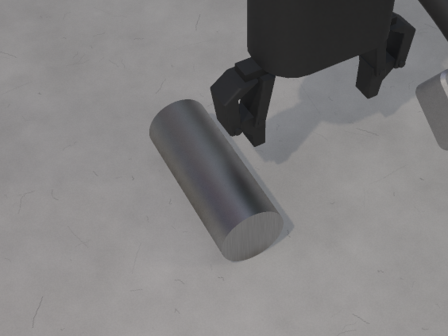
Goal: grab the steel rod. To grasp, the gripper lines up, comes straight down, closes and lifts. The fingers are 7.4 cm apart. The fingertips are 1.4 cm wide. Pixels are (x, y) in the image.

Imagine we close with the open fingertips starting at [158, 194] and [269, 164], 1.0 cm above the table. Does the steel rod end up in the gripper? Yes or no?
Yes
